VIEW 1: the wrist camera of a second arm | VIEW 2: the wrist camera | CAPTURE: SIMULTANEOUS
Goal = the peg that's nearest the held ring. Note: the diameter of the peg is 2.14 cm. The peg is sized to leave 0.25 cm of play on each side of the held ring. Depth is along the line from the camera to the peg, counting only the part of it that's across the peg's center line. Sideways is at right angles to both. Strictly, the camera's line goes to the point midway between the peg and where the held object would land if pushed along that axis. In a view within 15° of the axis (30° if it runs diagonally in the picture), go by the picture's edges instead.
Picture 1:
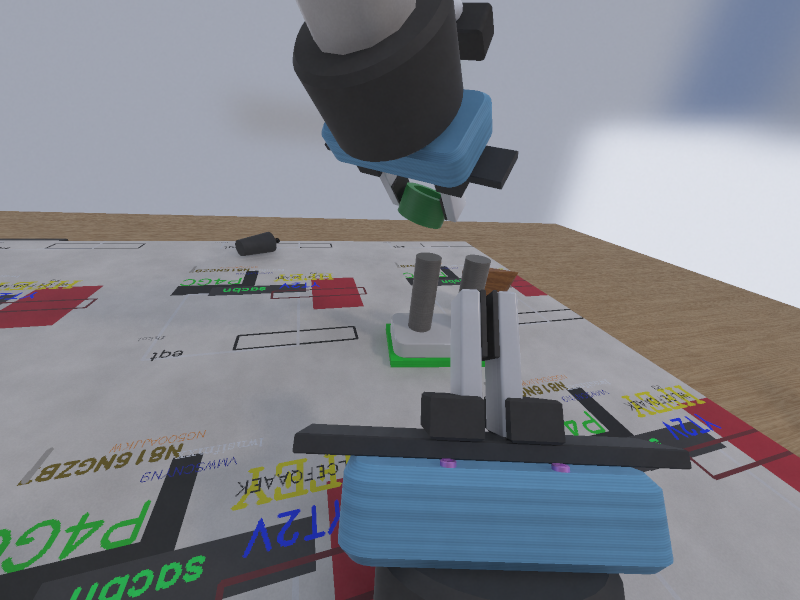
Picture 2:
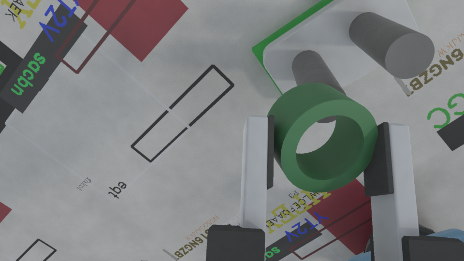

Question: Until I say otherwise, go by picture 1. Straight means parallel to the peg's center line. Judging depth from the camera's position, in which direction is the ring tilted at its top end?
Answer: Toward the camera's position
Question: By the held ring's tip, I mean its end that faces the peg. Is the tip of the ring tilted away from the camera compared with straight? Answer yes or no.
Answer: yes
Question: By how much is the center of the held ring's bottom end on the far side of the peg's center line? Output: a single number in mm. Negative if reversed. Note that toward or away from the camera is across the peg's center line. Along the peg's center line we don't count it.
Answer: 7
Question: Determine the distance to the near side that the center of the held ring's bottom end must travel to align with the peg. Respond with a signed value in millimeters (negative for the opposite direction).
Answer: 7
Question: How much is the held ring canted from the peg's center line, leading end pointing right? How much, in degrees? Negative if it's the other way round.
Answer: -15
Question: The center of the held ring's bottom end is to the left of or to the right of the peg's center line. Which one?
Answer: left
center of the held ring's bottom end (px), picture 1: (419, 218)
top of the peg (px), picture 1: (429, 256)
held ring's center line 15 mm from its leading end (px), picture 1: (426, 200)
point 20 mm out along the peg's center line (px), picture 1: (432, 232)
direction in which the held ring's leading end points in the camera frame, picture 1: [-0.34, 0.80, 0.50]
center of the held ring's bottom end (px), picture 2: (306, 125)
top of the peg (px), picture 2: (325, 104)
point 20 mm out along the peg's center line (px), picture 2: (333, 121)
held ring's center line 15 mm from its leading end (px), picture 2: (322, 141)
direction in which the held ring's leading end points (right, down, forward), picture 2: [-0.20, -0.40, 0.89]
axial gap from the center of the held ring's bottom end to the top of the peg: 29 mm
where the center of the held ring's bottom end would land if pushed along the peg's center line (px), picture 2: (299, 100)
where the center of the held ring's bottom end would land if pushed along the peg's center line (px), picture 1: (415, 252)
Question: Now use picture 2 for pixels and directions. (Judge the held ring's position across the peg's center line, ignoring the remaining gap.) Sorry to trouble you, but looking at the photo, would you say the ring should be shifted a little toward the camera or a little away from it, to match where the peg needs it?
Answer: away
